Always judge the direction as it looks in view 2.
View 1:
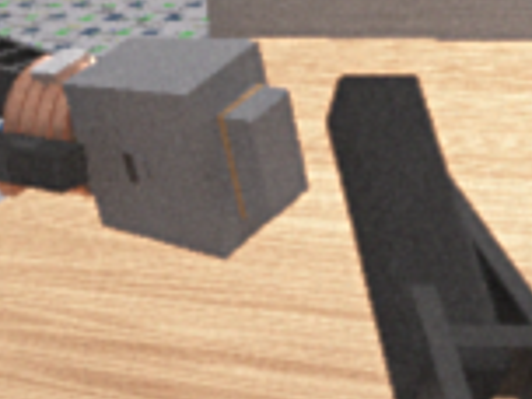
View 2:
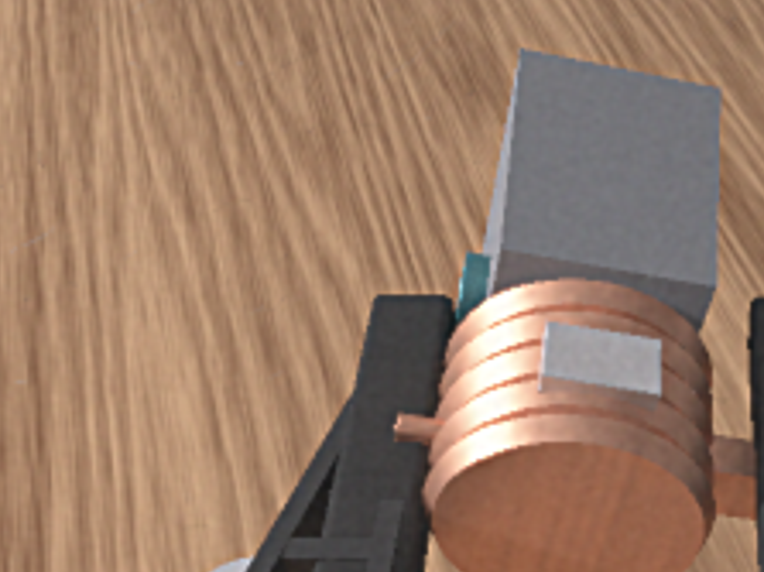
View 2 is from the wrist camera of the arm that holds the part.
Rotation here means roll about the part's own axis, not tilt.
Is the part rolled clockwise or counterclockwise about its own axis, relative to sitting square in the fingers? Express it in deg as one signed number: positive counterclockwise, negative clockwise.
-13.3
